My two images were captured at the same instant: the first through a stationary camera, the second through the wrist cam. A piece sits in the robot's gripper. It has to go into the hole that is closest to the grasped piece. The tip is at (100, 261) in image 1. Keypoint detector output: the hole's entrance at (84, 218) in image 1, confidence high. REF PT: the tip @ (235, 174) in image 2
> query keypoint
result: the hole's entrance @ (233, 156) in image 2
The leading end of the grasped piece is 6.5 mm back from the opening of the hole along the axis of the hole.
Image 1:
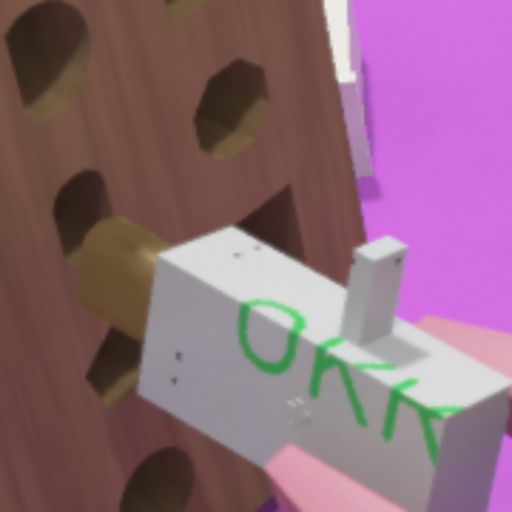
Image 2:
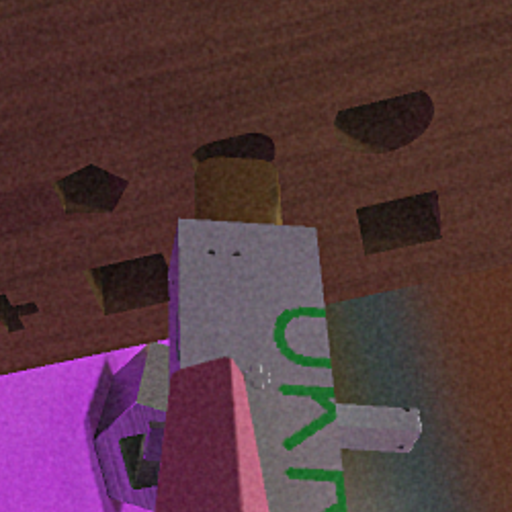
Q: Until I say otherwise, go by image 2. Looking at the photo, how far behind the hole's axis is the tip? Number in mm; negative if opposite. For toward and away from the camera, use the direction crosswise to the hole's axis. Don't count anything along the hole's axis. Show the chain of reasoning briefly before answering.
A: Image 2: tip at (235, 174), hole at (233, 156)
Image 1: tip at (100, 261), hole at (84, 218)
Let g be the gap along the axis, d the offset away from image 2's camera, and s the offset to the right in image 2
s ≈ -0.2 mm
In image 2 it looks 2.1 mm out along the axis: 0.74 g + 0.67 d = 2.1
In image 1 it looks 3.1 mm across the axis (down is positive): -0.74 d - 0.67 s = 3.1
Solving: g = 6.5 mm, d = -4.0 mm
=> -4.0
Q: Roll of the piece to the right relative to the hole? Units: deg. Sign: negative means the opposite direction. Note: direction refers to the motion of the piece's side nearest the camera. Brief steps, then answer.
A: Across its tip, its midline runs from (196, 171) to (274, 176)
Matched to the hole, that would run from (197, 180) to (274, 168)
So it's rolled about 20° to the right
=> +20
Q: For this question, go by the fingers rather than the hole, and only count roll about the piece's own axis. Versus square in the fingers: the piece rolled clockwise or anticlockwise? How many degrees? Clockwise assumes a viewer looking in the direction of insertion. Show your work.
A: Across its tip, its midline runs from (196, 171) to (274, 176)
Square in the fingers, that would run from (199, 183) to (273, 164)
So it's rolled about 29° clockwise
=> 29° clockwise
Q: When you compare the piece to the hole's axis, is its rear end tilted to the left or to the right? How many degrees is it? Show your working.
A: Tip at (235, 174)
20 mm back along its center line: (243, 317)
If it were straight, that would be at (264, 312)
The difference has a component of 21.3 px to the left
At about 9.43 px/mm, that's 21.3 / 9.43 = 2.3 mm
Its rear end leans asin(2.3 / 20) = 7° that way, so its tip points to the right
=> 7° left
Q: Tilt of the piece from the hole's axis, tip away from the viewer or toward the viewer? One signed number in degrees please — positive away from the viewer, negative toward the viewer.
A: -1
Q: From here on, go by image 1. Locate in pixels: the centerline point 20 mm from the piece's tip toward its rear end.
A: (254, 349)
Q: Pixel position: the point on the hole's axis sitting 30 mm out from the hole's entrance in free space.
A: (305, 323)
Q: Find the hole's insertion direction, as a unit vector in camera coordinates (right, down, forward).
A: [-0.77, -0.36, 0.52]
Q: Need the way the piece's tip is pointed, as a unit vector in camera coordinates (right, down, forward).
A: [-0.79, -0.43, 0.44]
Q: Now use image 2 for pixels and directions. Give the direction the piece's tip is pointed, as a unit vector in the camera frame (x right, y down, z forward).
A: [0.05, -0.75, 0.66]
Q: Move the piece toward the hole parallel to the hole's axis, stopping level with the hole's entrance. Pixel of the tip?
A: (227, 135)
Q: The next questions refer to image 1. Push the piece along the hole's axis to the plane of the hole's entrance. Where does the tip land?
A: (54, 239)
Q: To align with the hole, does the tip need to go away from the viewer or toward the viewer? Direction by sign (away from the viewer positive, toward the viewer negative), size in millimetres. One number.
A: +2.5
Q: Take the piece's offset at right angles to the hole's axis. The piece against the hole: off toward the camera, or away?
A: toward the camera
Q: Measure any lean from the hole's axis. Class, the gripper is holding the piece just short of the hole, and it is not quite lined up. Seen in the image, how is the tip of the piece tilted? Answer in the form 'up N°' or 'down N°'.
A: up 3°
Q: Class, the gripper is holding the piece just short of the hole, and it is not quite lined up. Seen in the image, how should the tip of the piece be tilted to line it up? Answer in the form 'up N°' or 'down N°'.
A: down 3°
